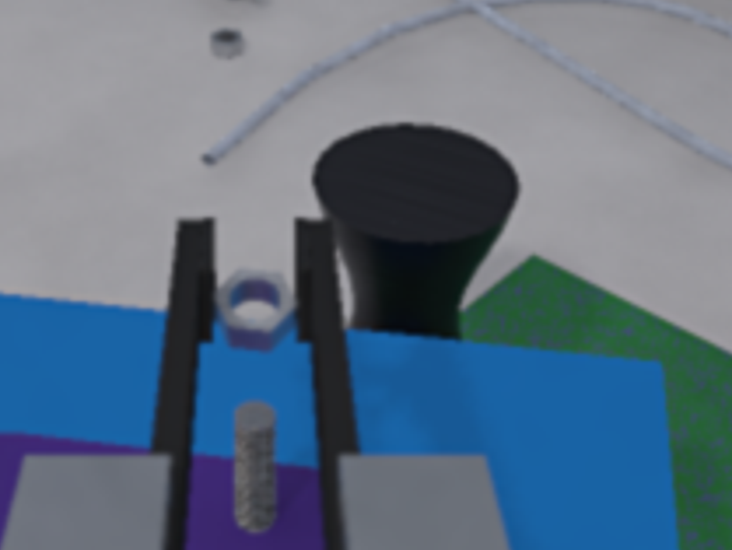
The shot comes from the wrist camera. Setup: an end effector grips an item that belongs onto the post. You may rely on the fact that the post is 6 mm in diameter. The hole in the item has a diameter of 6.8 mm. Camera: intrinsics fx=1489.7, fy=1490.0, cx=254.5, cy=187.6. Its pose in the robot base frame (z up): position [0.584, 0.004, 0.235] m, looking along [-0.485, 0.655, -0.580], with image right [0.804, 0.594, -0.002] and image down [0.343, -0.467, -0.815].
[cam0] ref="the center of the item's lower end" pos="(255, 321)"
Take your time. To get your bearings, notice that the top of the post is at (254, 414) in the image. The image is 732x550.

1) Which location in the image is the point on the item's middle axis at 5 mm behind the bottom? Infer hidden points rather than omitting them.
(255, 299)
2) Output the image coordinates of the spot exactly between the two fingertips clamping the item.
(254, 253)
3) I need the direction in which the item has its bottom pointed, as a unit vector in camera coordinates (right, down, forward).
[0.00, 0.65, 0.76]
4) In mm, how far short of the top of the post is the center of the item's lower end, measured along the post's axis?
15.6 mm
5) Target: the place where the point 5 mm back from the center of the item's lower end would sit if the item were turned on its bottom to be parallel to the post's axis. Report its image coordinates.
(255, 292)
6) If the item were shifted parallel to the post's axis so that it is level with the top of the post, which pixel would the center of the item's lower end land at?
(255, 407)
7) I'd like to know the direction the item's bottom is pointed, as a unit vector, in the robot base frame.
[-0.14, 0.19, -0.97]
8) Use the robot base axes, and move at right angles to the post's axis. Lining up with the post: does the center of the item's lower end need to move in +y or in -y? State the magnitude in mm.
1.3 mm -y
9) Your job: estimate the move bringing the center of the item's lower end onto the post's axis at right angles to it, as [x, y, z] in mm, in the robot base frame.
[0.8, -1.3, 0.0]
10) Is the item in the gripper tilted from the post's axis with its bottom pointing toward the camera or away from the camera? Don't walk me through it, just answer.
away
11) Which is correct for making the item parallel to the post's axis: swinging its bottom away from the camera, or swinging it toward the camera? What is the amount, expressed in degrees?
14° toward
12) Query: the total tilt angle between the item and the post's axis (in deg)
14
